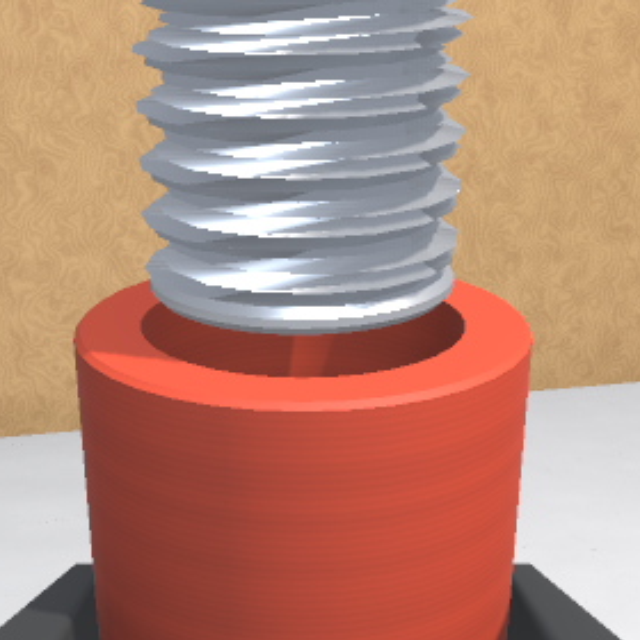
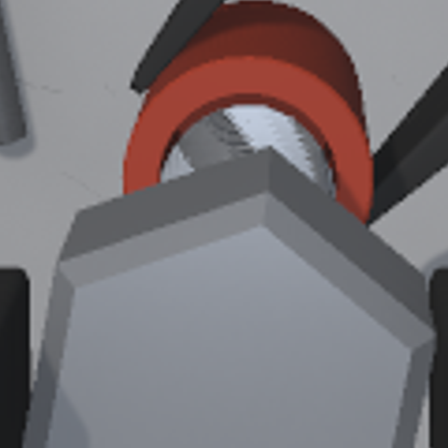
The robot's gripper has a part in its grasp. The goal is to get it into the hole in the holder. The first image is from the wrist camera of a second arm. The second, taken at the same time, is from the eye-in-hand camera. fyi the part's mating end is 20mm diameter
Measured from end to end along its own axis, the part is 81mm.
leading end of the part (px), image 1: [302, 289]
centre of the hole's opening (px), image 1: [302, 321]
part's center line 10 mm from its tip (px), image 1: [301, 126]
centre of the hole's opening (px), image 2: [247, 181]
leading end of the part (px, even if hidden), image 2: [247, 185]
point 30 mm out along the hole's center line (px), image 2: [241, 244]
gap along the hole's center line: 2.1 mm
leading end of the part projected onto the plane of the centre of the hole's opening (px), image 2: [248, 181]
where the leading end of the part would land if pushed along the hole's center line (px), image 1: [302, 321]
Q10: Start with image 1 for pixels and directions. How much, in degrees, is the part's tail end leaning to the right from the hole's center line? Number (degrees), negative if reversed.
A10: 0
